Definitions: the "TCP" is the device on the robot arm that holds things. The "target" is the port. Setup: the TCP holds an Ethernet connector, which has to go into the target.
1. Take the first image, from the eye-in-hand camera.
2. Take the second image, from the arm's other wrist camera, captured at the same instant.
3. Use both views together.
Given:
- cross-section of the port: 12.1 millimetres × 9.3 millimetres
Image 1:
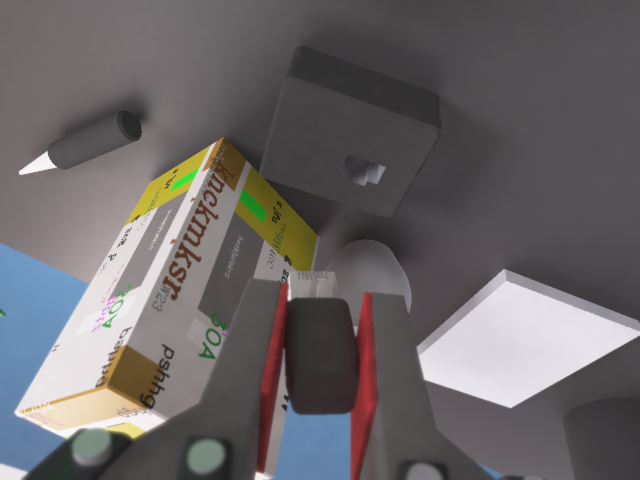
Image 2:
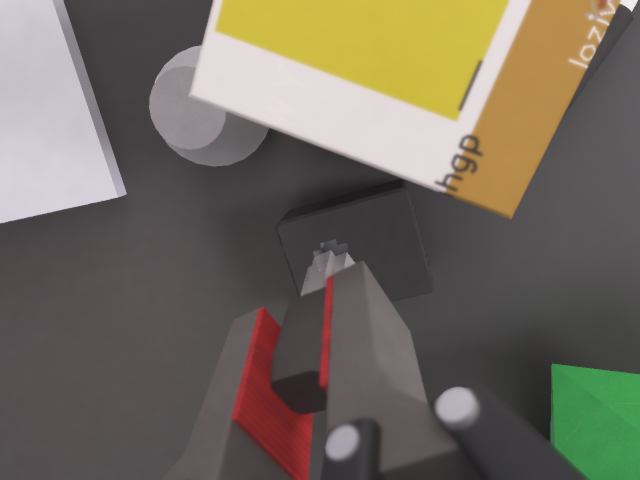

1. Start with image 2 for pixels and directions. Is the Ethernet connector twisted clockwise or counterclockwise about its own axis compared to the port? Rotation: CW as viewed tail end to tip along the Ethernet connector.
counterclockwise

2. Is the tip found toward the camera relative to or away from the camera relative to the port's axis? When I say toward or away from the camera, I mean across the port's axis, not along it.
toward

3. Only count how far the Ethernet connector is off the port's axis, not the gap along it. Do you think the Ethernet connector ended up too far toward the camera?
Yes

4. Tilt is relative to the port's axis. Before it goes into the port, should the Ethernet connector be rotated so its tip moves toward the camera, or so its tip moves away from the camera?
It should be rotated so its tip moves away from the camera.

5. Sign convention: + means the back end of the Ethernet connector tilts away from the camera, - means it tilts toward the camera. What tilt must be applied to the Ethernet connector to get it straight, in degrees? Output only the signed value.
-20
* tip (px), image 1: (310,281)
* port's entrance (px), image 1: (362,169)
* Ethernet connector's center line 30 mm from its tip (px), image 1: (321,366)
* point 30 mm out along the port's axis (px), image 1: (353,240)
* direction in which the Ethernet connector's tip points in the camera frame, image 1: [-0.09, -0.51, 0.86]
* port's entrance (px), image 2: (332,256)
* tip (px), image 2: (334,268)
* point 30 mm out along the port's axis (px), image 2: (320,290)
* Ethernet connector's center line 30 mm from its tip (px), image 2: (314,362)
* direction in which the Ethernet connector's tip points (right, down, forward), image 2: [0.16, -0.59, 0.79]
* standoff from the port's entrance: 40.3 mm
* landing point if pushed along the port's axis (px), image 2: (347,228)
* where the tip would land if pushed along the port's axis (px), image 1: (330,181)

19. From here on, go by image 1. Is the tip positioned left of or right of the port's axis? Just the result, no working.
left

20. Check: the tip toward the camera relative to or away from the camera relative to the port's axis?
away

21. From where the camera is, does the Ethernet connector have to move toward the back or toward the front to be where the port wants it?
front
